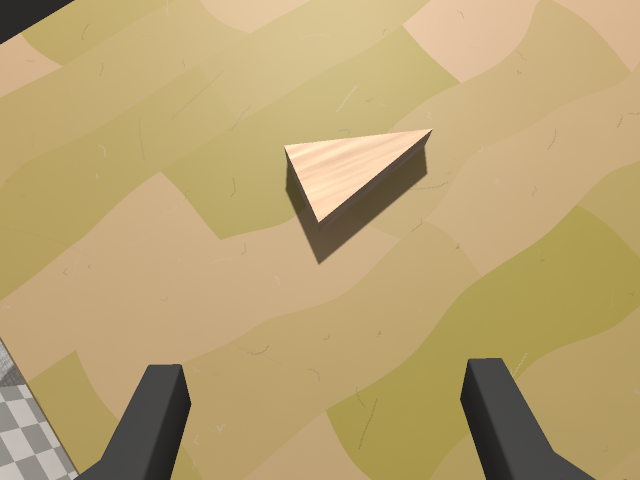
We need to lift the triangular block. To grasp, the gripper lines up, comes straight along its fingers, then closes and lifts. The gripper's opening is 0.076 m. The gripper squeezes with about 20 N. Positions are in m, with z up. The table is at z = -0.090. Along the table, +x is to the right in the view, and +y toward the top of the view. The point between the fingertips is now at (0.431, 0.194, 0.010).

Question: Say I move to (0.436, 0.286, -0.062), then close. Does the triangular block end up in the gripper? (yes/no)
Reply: no

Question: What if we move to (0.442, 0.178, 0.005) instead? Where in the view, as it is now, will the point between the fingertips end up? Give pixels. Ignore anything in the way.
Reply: (364, 440)

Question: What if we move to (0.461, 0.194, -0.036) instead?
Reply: (405, 374)
